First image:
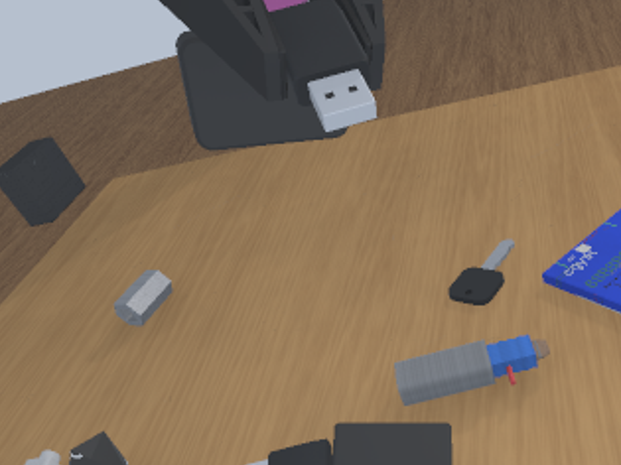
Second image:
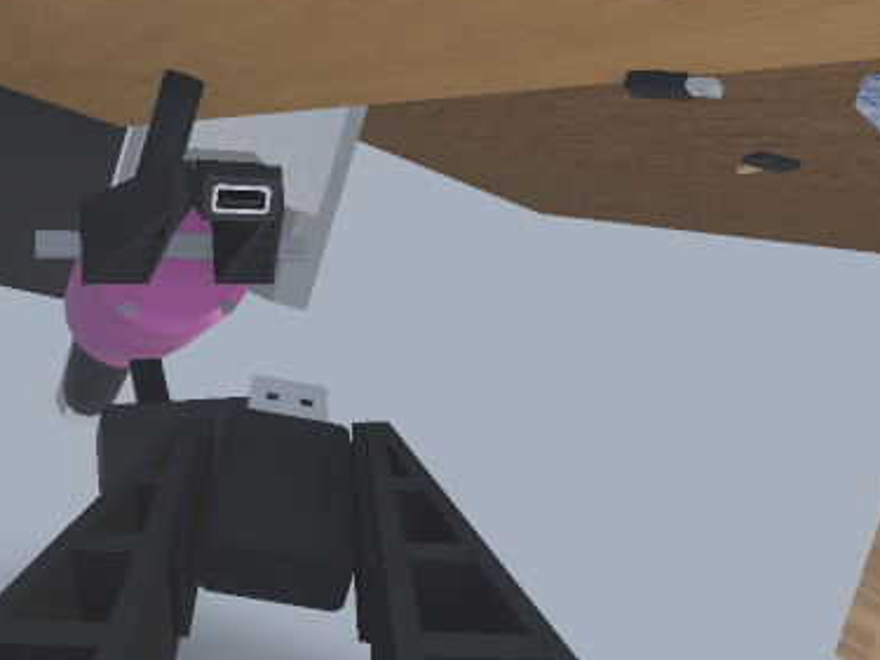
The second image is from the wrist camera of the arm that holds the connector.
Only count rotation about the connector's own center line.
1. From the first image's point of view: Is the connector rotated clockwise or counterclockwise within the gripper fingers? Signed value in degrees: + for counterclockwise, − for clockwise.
11

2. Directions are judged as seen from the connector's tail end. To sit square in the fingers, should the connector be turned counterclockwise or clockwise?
Counterclockwise

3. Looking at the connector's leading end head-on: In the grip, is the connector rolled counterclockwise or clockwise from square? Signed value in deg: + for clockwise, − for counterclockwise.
-11
